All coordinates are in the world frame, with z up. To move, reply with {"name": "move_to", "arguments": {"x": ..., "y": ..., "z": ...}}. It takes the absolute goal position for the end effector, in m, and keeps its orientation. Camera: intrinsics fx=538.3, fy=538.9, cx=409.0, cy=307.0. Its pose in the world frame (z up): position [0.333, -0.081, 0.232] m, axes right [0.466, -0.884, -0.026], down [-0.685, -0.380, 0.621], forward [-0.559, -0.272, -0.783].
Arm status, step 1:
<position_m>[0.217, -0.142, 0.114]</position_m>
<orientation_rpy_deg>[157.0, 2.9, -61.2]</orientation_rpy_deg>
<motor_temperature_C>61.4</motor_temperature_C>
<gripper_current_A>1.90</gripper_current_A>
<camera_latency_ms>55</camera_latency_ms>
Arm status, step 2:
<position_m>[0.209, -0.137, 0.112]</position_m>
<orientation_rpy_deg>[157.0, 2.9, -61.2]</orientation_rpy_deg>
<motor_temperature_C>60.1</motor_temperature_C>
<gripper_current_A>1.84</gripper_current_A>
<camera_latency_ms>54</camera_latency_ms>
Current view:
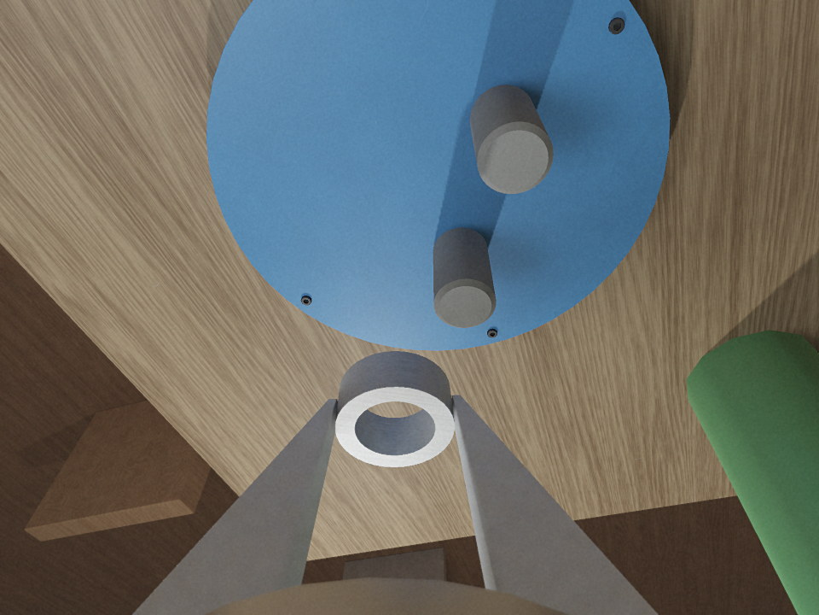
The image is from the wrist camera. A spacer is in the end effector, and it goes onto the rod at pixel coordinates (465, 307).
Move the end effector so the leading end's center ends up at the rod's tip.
{"name": "move_to", "arguments": {"x": 0.224, "y": -0.158, "z": 0.069}}
